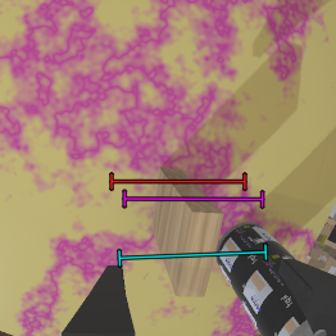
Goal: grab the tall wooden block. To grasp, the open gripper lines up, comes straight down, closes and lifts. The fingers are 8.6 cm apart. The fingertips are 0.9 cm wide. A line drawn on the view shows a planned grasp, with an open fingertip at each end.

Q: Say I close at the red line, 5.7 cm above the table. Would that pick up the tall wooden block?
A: Yes.
